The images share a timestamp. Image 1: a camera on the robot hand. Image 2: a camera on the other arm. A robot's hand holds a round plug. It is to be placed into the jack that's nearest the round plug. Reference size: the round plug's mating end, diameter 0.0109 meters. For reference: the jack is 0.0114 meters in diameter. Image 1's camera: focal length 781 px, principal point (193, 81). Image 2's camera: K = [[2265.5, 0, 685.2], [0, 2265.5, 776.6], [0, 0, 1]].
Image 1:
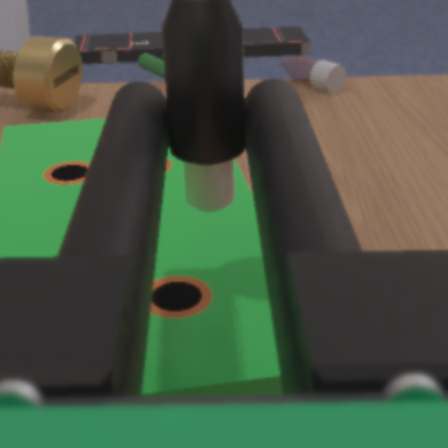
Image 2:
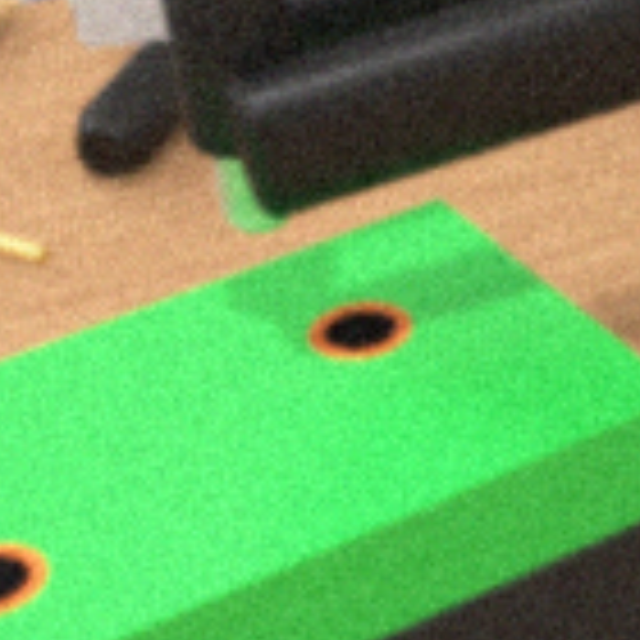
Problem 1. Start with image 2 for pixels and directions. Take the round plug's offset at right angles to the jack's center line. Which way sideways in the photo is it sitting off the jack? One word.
left
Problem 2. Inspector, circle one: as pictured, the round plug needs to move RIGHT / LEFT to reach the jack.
Right
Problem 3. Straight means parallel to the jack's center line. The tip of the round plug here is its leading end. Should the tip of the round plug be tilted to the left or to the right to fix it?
The tip should be tilted to the right.
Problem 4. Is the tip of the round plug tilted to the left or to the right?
The tip is tilted to the left.
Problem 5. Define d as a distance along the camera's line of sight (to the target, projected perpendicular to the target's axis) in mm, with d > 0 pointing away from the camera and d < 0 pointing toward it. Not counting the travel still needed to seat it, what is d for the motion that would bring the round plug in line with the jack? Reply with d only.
-6
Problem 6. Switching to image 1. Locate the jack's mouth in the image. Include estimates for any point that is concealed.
(176, 296)
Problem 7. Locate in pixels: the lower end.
(210, 203)
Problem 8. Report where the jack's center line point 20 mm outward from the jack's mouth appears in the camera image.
(173, 215)
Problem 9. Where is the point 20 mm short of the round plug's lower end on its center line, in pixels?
(206, 122)
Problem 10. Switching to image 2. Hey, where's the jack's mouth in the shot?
(360, 330)
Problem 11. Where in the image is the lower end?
(261, 219)
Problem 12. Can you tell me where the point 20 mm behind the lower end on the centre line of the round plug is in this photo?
(239, 91)
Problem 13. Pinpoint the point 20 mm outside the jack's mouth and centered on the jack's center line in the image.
(338, 210)
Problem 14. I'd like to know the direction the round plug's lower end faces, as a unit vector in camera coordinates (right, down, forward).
[0.02, 0.72, 0.70]
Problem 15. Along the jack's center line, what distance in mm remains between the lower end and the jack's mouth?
17 mm
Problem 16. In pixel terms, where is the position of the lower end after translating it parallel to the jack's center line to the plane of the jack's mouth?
(283, 322)
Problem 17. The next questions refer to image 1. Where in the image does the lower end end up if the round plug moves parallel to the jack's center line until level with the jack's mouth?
(211, 271)
